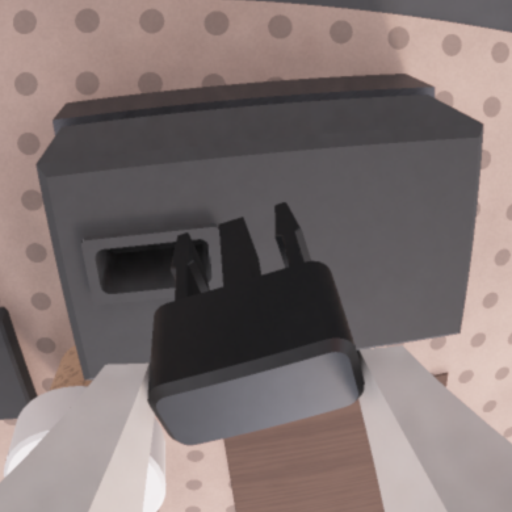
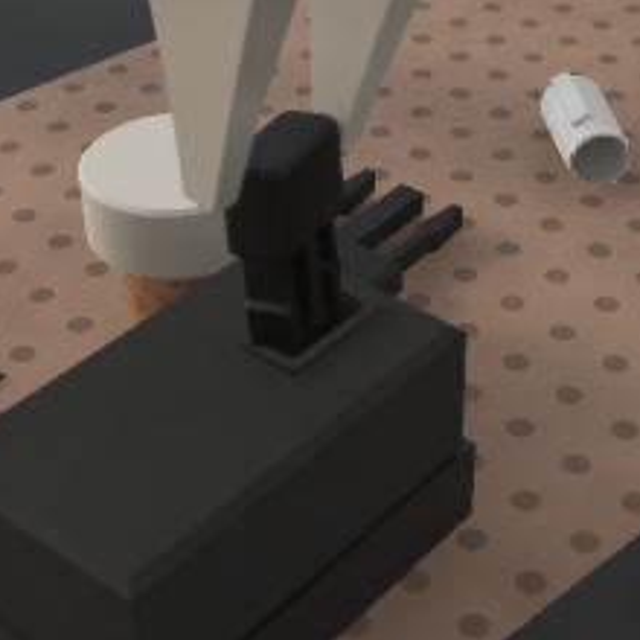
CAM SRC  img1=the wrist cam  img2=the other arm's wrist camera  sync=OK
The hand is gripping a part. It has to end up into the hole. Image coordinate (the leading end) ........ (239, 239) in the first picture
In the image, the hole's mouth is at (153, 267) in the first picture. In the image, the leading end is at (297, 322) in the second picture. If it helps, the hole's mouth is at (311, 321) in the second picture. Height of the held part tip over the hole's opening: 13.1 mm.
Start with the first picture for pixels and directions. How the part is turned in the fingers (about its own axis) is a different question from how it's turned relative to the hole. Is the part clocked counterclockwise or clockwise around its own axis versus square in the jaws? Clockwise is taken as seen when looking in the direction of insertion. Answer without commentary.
counterclockwise

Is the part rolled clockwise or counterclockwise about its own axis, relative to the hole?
counterclockwise

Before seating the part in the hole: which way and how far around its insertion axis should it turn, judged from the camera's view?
clockwise 15°

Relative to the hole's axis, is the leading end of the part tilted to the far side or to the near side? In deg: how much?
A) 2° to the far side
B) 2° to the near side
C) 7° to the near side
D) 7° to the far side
C

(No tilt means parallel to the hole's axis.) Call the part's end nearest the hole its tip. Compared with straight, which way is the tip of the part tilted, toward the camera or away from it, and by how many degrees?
Toward the camera, 7°

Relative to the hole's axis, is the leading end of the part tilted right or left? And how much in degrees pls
3° right

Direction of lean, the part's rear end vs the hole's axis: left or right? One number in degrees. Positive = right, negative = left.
-3

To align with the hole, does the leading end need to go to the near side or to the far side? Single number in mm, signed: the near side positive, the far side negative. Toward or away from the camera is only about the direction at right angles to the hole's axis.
-10

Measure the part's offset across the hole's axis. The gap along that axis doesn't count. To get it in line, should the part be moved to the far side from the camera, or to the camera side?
To the far side from the camera, 10 mm.
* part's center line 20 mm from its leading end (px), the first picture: (249, 326)
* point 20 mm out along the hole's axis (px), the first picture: (151, 329)
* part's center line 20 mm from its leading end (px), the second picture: (286, 213)
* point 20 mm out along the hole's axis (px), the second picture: (308, 227)
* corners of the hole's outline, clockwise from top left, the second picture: (252, 338), (329, 284), (368, 304), (292, 360)
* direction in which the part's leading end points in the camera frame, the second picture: [0.05, 0.88, 0.48]
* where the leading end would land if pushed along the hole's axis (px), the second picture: (300, 384)
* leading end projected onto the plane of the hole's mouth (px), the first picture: (230, 207)

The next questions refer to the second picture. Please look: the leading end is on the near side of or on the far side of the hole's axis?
near side

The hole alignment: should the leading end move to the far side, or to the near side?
far side

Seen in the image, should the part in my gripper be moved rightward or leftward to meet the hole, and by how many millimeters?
Rightward, 2 mm
